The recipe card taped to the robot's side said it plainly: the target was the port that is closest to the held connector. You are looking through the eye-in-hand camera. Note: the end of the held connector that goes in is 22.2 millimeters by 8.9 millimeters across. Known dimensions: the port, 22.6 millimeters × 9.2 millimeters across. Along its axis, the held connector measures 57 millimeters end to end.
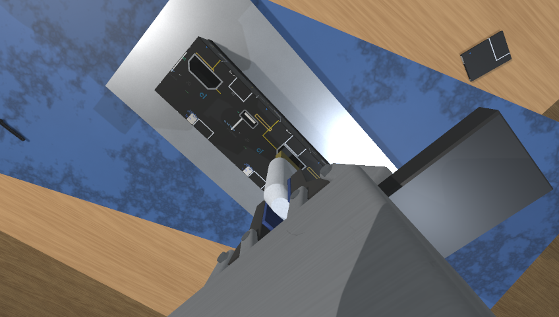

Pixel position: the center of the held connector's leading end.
(288, 165)
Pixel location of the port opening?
(289, 159)
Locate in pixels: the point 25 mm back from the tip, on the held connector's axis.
(288, 182)
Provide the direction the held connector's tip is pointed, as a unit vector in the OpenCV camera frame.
[0.03, -0.36, 0.93]
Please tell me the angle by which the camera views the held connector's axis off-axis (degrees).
22.9
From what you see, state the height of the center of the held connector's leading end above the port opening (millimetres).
11.6
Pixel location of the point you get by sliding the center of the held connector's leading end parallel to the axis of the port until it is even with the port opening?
(287, 159)
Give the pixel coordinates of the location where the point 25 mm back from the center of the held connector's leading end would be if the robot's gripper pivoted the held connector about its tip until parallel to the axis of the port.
(288, 181)
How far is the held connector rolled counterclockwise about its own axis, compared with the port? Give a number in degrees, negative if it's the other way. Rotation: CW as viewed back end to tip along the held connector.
0.0
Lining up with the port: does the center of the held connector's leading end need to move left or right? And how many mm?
1.3 mm right
